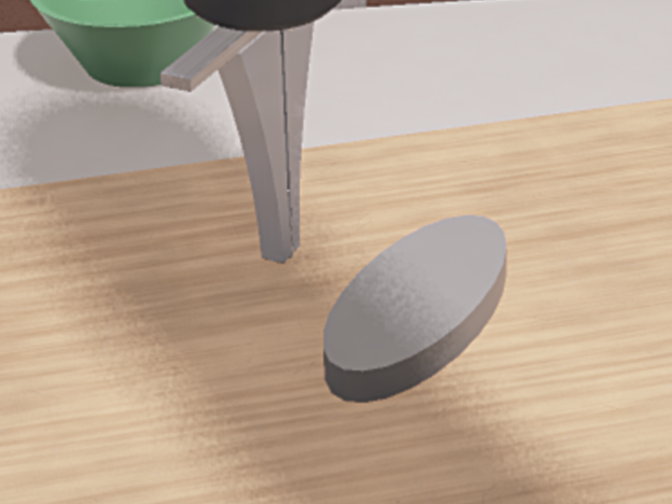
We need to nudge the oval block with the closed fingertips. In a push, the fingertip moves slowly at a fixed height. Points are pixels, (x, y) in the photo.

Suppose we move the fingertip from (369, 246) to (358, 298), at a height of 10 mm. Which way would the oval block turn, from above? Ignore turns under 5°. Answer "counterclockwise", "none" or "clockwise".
counterclockwise
